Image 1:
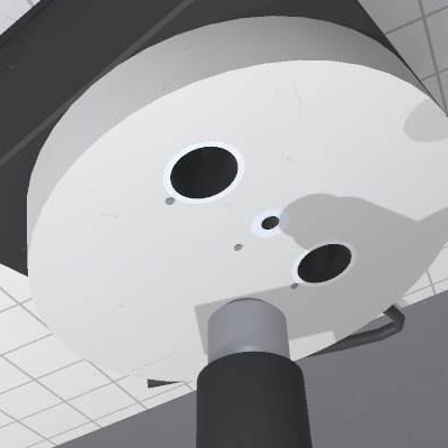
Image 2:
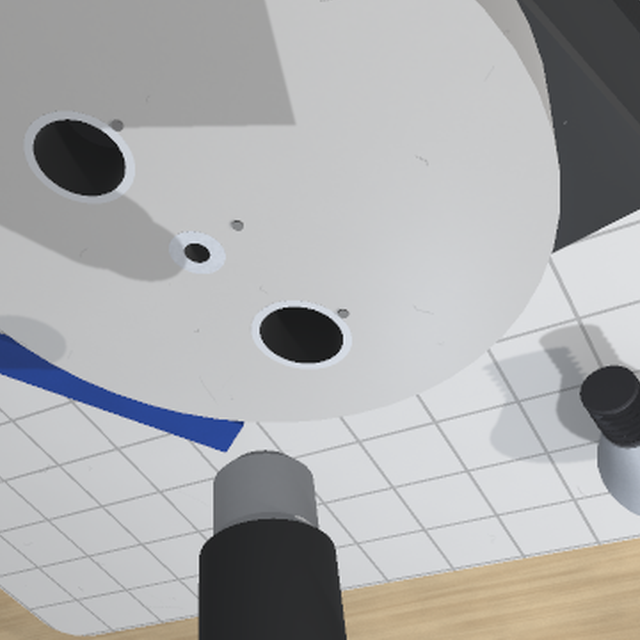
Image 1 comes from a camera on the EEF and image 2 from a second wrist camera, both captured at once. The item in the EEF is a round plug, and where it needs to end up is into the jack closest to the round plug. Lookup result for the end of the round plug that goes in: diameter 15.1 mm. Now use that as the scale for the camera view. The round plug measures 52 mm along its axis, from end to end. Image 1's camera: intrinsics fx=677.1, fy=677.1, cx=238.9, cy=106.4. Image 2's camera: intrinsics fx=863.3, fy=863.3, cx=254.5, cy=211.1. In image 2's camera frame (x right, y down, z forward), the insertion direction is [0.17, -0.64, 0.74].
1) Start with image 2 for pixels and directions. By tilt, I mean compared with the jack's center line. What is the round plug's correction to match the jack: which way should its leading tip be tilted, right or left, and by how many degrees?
Right, 12 degrees
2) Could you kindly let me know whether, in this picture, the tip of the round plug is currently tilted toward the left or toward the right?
The tip is tilted toward the left.
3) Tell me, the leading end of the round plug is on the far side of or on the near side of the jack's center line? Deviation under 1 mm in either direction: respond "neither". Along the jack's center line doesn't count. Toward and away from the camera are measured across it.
near side
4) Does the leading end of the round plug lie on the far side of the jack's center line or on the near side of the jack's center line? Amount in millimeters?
near side, 6.7 mm
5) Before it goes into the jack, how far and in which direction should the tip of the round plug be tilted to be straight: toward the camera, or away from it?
4° toward the camera
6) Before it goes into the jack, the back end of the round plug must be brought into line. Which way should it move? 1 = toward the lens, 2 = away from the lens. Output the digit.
2
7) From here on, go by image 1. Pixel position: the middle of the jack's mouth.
(204, 173)
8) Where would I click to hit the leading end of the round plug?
(246, 314)
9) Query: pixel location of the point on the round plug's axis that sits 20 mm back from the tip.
(252, 414)
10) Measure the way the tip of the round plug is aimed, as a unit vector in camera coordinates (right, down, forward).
[-0.04, -0.62, 0.78]
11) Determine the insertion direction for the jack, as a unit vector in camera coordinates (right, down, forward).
[-0.26, -0.59, 0.77]
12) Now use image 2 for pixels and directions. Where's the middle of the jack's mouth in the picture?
(301, 335)
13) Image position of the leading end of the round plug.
(262, 471)
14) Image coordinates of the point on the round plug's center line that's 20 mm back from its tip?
(269, 599)
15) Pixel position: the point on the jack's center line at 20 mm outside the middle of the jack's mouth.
(285, 424)
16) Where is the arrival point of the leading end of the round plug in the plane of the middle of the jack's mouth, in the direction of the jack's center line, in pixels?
(293, 309)
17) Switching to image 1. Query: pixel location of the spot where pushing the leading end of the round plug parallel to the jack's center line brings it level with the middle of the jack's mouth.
(208, 194)
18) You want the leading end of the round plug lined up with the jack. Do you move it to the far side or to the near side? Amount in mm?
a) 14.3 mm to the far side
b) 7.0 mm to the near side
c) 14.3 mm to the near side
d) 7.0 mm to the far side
b
